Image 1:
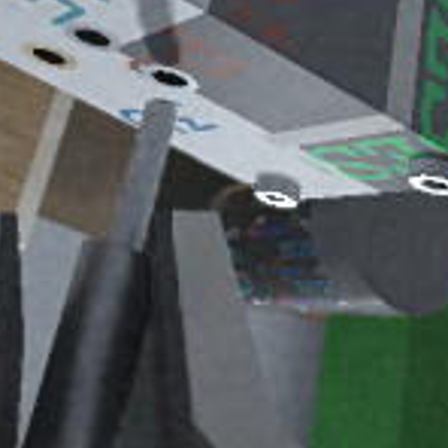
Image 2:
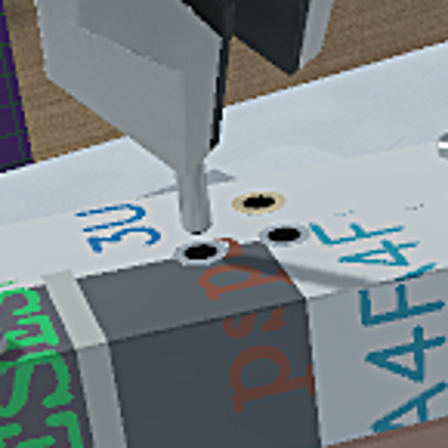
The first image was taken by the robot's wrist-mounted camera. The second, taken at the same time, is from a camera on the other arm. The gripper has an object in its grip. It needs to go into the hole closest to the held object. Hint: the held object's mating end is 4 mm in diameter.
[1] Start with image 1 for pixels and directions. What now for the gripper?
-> It's lined up and straight, so push it straight in.
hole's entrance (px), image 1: [169, 78]
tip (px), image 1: [162, 103]
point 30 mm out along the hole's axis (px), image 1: [101, 338]
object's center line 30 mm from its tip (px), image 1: [90, 371]
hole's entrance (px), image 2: [200, 252]
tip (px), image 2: [197, 229]
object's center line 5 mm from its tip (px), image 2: [193, 194]
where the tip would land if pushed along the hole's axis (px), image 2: [200, 252]
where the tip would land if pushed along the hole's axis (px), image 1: [169, 78]
